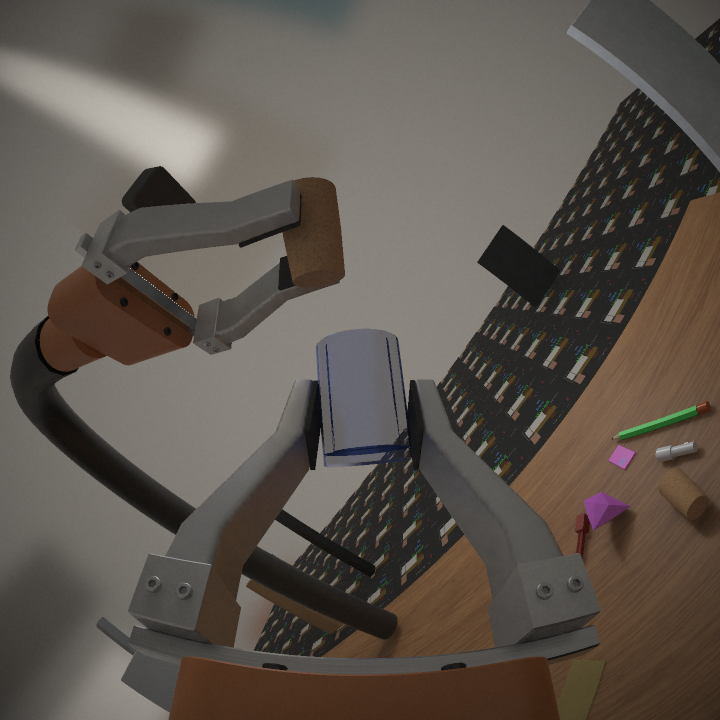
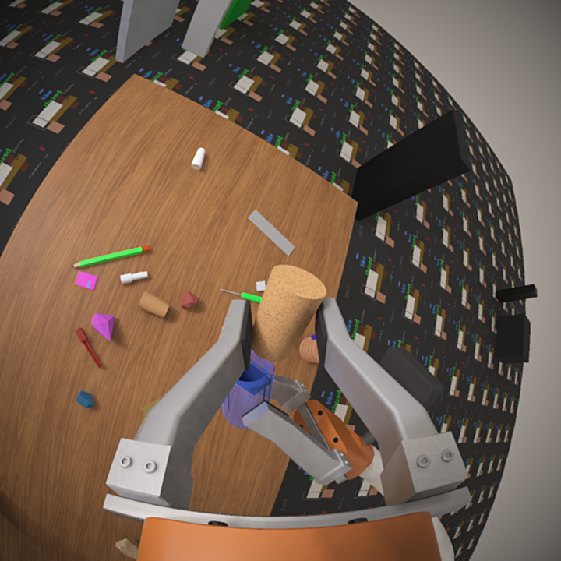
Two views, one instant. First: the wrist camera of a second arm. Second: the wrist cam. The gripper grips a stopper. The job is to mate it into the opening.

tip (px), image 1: (319, 278)
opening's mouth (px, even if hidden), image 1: (357, 344)
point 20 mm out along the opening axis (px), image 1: (352, 301)
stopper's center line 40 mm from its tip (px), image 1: (307, 197)
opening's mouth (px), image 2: (247, 366)
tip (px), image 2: (269, 346)
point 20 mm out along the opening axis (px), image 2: (248, 342)
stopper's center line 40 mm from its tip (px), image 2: (297, 285)
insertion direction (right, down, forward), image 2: [-0.11, 0.87, 0.49]
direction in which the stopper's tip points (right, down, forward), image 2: [-0.35, 0.82, 0.46]
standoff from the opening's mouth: 28.2 mm
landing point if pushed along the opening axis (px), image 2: (265, 380)
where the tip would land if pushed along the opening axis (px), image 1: (322, 341)

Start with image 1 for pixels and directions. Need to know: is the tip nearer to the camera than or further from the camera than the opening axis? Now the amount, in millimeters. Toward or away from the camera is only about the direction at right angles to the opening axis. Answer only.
nearer, 7.2 mm

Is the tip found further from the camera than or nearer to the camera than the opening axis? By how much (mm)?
nearer, 7.2 mm

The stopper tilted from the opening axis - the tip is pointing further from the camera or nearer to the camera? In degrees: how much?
further, 13 degrees

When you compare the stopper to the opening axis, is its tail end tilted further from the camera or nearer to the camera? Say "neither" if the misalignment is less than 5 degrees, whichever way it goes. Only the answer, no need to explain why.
nearer

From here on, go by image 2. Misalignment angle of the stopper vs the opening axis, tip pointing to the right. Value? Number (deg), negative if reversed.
-14

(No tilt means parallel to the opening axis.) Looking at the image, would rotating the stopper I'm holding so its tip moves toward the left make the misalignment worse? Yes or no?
Yes
